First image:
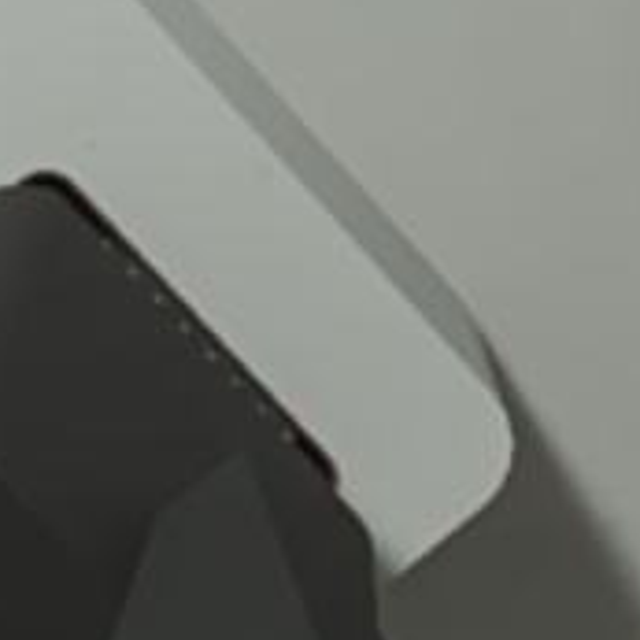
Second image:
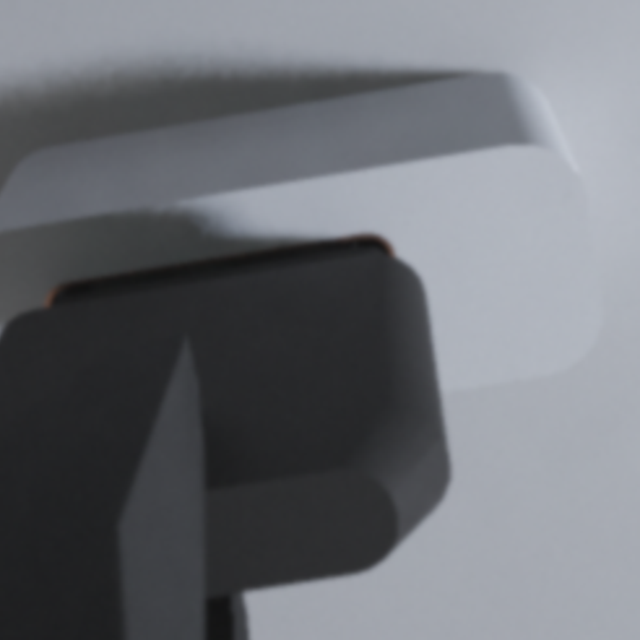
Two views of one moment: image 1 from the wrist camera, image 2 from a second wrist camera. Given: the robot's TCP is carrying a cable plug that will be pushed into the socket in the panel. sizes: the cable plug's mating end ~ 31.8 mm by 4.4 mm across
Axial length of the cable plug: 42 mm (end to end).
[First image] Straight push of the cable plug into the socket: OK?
Not yet. Tilt the cable plug's tail end 2° right and 2° closer to the camera, pivoting on its leading end. Then guide it straight in.
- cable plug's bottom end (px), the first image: (174, 356)
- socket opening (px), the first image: (175, 347)
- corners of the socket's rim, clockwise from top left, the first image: (0, 209), (51, 166), (343, 479), (294, 519)
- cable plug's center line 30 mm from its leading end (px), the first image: (131, 571)
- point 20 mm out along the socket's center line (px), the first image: (164, 464)
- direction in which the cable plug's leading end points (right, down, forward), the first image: [0.00, -0.23, 0.97]
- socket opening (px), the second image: (220, 285)
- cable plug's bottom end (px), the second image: (218, 292)
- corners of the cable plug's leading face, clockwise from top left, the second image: (47, 298), (382, 242), (390, 286), (57, 341)
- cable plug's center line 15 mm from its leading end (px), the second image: (203, 365)
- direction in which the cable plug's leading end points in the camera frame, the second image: [0.00, -0.23, 0.97]
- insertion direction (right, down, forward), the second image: [-0.01, -0.29, 0.96]
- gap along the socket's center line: 1.6 mm
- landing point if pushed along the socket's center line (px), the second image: (220, 284)
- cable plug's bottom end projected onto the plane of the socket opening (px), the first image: (174, 347)
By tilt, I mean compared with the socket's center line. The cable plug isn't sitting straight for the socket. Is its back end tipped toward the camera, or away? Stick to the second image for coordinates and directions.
Toward
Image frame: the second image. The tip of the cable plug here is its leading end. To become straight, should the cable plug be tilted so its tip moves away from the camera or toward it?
It should be tilted so its tip moves toward the camera.
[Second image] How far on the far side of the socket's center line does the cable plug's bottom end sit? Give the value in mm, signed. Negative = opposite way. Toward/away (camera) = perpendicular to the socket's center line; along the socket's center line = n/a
-0.1
